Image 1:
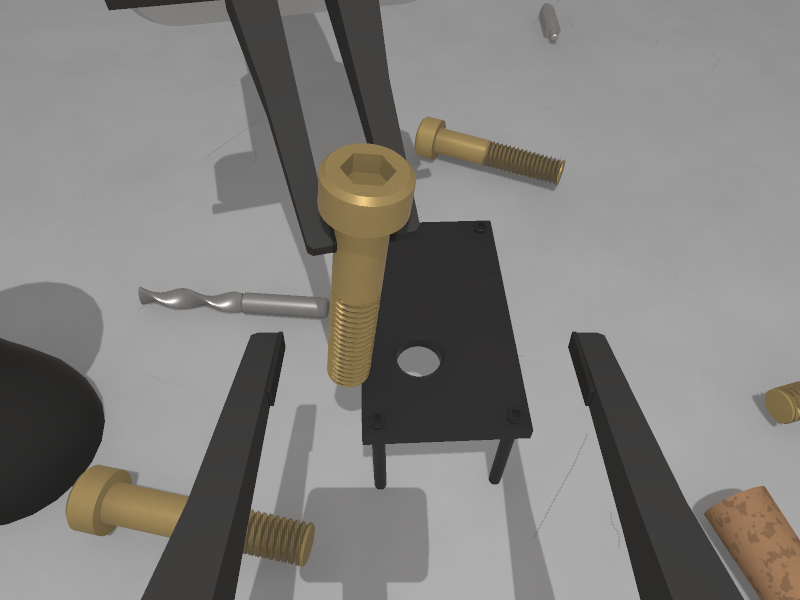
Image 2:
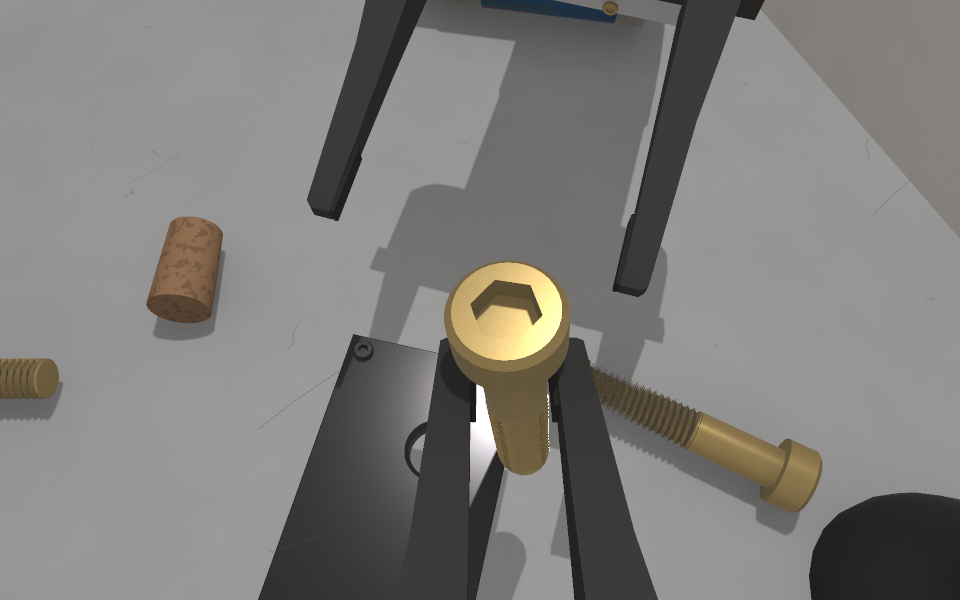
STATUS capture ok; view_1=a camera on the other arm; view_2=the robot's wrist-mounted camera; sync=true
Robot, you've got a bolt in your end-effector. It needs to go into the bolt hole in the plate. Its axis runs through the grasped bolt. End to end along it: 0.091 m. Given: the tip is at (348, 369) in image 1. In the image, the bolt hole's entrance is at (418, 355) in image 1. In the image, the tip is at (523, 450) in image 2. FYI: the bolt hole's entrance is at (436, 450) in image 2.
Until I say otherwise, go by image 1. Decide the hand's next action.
Tilt the bolt's back end 6.5° left, pivoting on its tip. Move the bolt 26.1 mm right and 6.2 mm away from the camera. Then push it straight in.
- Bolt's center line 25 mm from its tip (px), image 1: (352, 328)
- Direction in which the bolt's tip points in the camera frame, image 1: [-0.12, 0.64, 0.76]
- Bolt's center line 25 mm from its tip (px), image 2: (520, 423)
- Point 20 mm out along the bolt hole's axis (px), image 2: (433, 429)
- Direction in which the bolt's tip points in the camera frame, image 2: [0.09, 0.49, 0.87]
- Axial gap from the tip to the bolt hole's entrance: 1.0 mm
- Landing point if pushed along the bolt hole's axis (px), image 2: (523, 451)
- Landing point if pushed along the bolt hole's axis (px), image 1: (348, 371)
